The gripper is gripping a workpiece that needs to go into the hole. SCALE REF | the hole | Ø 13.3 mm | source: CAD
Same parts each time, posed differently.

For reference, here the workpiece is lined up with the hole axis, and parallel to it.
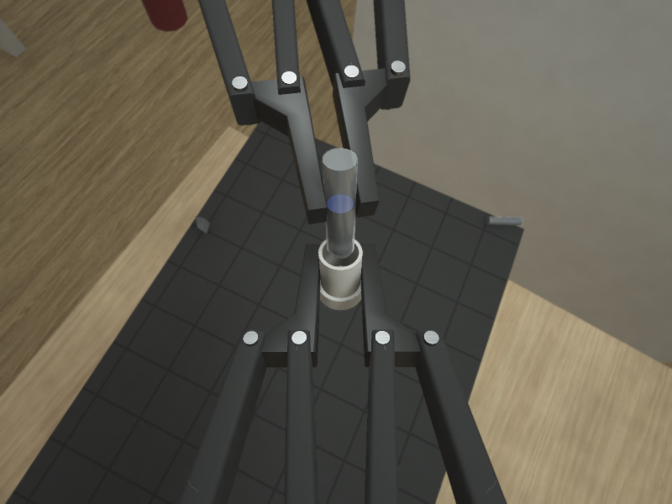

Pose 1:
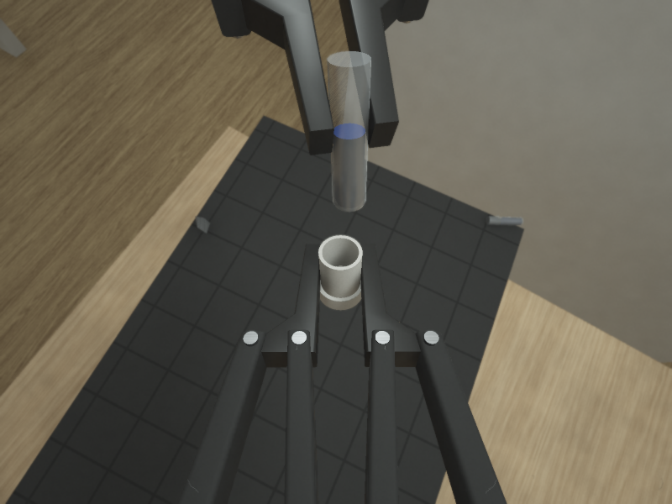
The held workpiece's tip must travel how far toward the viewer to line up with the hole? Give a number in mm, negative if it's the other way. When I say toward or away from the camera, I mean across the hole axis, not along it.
-4
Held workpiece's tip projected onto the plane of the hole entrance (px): (347, 260)
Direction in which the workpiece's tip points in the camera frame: [0.02, 0.69, 0.72]

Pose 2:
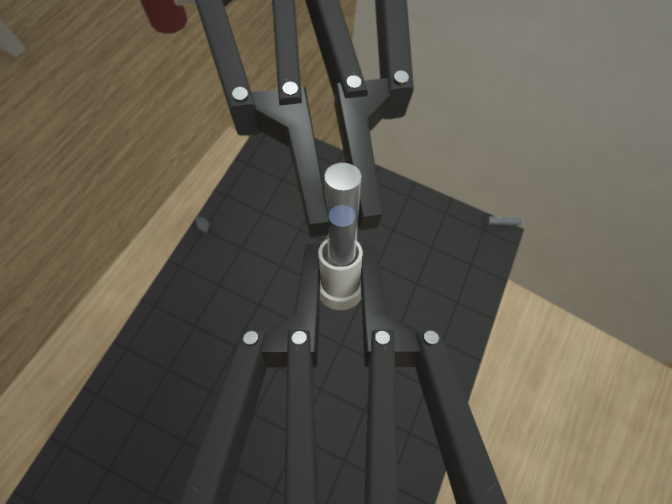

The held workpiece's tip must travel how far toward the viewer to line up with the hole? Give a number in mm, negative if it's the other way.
-3
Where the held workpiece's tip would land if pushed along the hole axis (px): (341, 257)
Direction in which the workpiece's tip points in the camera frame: [0.00, 0.52, 0.85]

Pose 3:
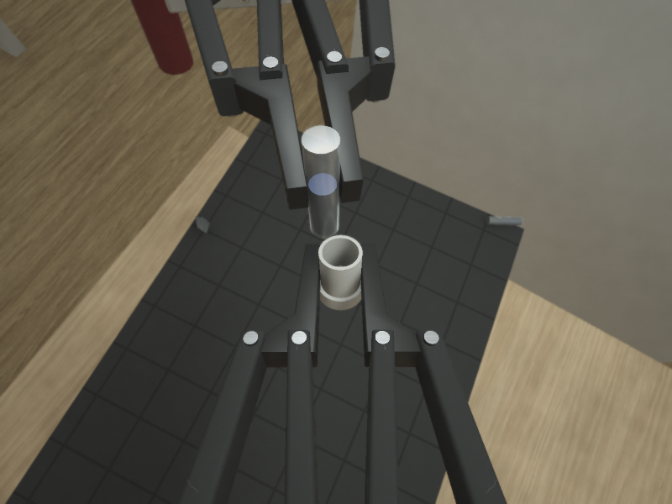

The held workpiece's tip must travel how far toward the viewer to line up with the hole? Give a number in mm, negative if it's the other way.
2
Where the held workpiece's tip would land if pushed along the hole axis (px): (325, 248)
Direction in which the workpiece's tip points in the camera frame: [0.00, 0.49, 0.87]

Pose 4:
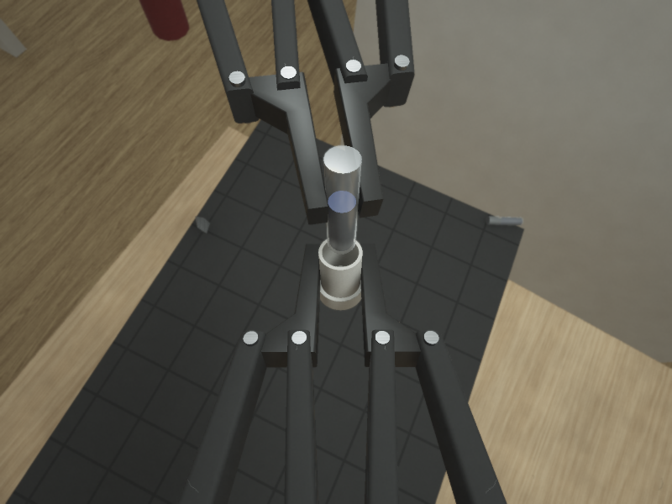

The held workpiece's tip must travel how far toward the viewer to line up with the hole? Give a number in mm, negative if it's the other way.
-2
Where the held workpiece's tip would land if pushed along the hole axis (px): (341, 255)
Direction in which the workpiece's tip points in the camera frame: [0.00, 0.51, 0.86]

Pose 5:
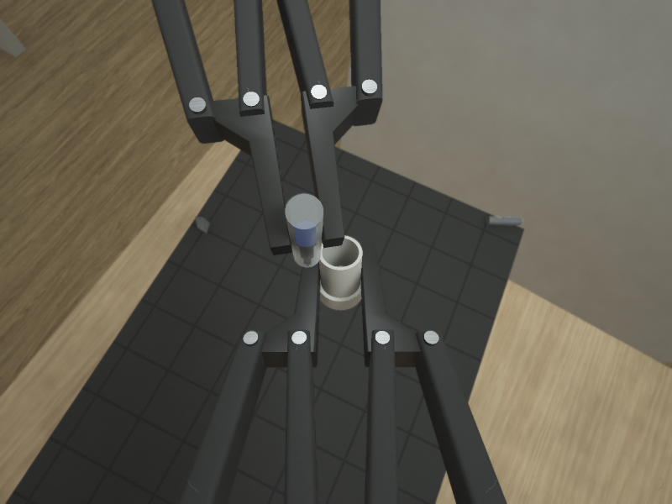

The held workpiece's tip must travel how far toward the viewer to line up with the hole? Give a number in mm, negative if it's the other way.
-2
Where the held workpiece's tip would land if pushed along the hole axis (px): (307, 258)
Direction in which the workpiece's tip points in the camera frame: [-0.06, 0.27, 0.96]

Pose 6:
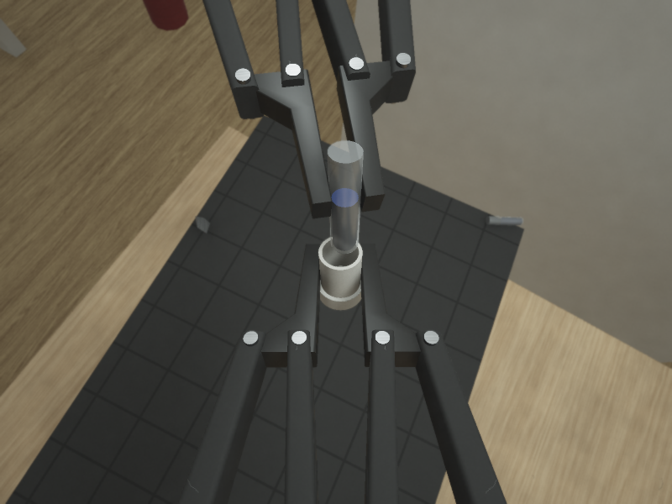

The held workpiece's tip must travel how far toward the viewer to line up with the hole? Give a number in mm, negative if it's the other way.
0
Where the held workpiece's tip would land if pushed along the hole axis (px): (344, 251)
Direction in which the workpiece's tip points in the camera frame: [0.01, 0.60, 0.80]
